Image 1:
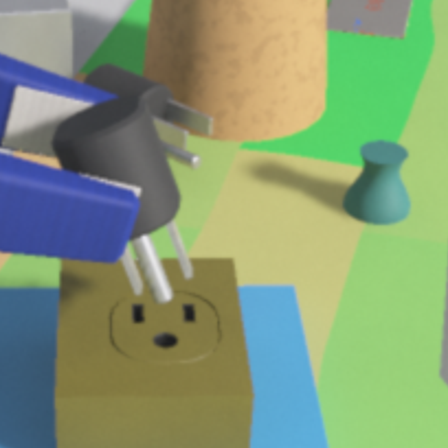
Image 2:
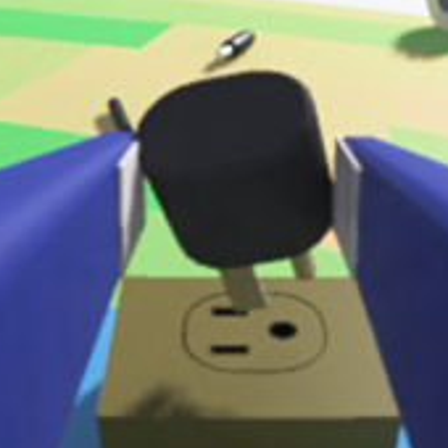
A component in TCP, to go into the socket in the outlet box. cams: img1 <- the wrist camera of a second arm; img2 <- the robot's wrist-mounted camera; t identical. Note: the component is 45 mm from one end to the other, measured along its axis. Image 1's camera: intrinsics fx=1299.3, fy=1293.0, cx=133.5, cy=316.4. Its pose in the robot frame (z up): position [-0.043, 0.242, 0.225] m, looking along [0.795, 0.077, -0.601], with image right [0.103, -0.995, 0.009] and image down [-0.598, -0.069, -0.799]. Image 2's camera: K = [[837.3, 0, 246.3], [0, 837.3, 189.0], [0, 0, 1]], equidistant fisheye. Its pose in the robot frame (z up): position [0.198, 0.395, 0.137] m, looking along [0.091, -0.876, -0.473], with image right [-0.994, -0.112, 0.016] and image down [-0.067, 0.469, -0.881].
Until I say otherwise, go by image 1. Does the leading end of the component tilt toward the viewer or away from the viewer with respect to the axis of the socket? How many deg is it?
toward, 14°
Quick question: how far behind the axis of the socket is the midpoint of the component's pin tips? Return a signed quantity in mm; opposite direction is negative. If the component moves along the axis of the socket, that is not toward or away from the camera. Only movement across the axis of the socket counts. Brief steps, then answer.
Image 1: leading end at (164, 290), socket at (164, 325)
Image 2: leading end at (276, 277), socket at (254, 330)
Let g be the gap along the axis, d the offset away from image 1's camera, and s the offset to the right in image 1
s ≈ -0.3 mm
In image 1 it looks 8.3 mm out along the axis: 0.8 g + 0.61 d = 8.3
In image 2 it looks 4.1 mm across the axis (right is positive): -1.0 d + 0.02 s = 4.1
Solving: g = 13.5 mm, d = -4.1 mm
Final answer: -4.1
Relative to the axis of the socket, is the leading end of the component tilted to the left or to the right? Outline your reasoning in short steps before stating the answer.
Leading end at (164, 290)
30 mm back along its center line: (120, 176)
If it were straight, that would be at (167, 182)
The difference has a component of 48.0 px to the left
At about 4.43 px/mm, that's 48.0 / 4.43 = 10.8 mm
Its tail end leans asin(10.8 / 30) = 21° that way, so its leading end points to the right
Final answer: right
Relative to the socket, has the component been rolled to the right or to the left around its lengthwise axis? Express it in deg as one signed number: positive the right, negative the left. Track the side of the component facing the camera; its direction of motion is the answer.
-1
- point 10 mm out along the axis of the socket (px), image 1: (165, 292)
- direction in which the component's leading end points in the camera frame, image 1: [0.35, 0.87, 0.36]
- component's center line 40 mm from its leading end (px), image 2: (228, 138)
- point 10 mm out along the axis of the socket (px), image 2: (255, 290)
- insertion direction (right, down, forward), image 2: [-0.02, 0.88, 0.47]
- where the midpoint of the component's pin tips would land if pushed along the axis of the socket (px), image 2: (274, 331)
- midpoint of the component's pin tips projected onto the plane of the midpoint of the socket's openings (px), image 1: (163, 335)
